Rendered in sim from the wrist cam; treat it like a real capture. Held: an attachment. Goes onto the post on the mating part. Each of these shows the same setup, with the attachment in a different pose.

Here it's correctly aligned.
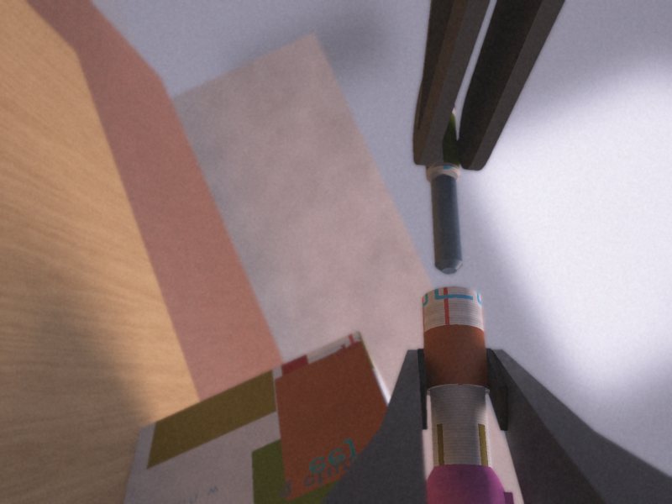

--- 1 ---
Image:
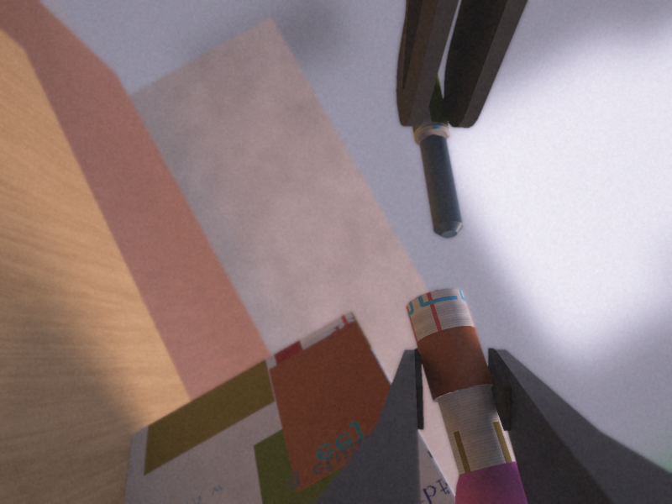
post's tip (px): (449, 234)
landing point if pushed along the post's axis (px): (426, 254)

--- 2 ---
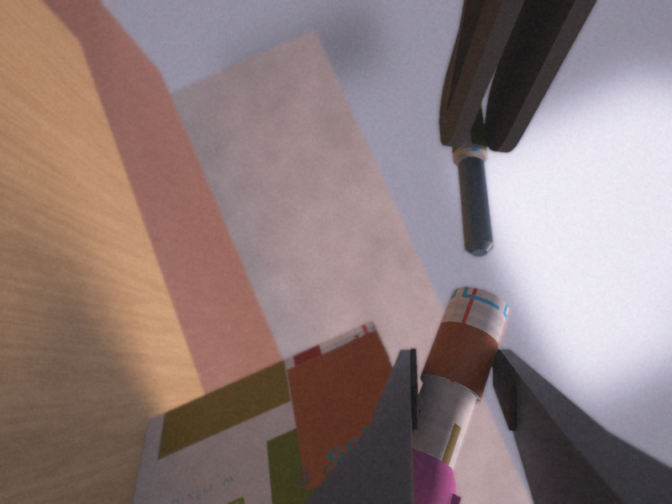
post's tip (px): (479, 253)
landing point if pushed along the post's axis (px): (476, 260)
